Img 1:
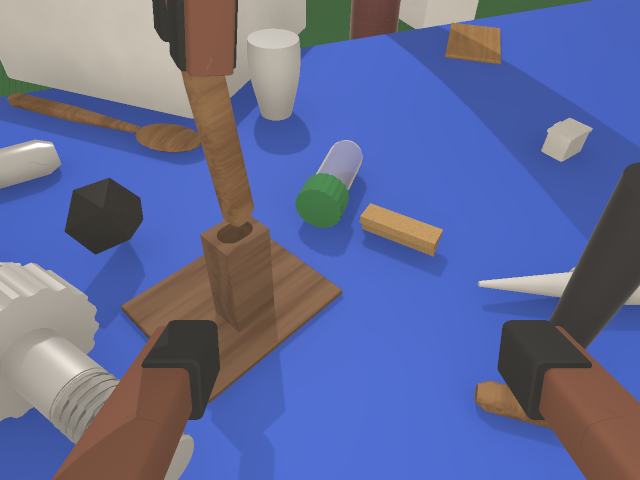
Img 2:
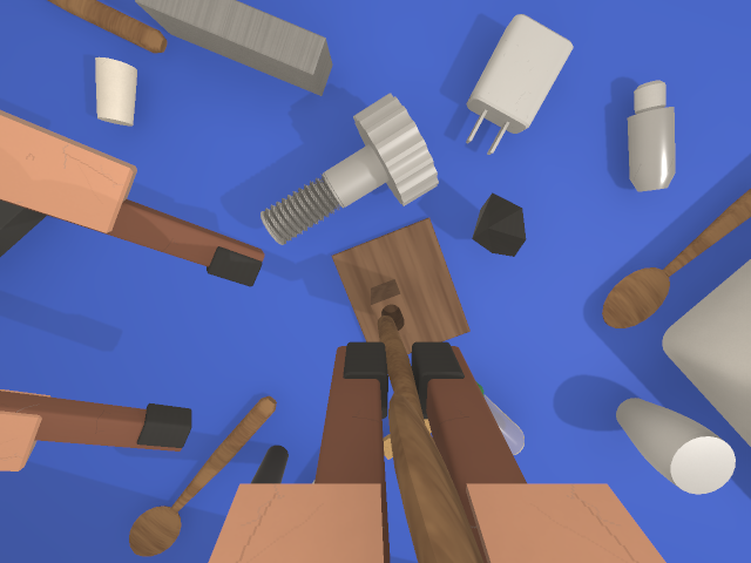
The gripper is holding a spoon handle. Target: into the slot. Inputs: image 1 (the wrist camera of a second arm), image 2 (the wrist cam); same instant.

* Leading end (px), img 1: (240,220)
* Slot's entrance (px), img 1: (235,231)
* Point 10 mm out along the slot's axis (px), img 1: (231,209)
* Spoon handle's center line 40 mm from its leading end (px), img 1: (213,112)
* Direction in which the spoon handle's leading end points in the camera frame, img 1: [0.07, 0.70, 0.71]
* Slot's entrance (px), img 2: (392,318)
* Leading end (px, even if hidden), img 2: (387,326)
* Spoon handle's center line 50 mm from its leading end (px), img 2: (395,357)
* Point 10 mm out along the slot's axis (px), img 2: (394,324)
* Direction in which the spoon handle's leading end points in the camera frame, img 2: [0.00, -0.06, 1.00]
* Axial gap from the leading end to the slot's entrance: 7 mm
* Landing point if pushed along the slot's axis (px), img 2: (386,321)
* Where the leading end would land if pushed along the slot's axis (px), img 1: (242,235)

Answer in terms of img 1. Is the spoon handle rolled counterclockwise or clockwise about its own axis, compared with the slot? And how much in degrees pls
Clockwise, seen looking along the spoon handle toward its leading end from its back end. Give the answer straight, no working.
Counterclockwise, 2°

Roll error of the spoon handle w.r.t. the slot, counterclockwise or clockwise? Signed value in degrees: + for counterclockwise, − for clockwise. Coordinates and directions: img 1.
+2

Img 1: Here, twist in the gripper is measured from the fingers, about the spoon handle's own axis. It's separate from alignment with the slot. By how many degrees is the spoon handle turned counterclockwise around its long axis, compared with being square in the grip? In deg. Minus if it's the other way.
+23

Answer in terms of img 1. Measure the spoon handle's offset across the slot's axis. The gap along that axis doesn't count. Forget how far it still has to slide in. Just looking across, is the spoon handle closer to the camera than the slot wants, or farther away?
closer

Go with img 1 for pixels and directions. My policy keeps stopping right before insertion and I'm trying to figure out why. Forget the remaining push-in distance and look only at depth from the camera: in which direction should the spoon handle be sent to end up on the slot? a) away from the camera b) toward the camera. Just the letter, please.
a
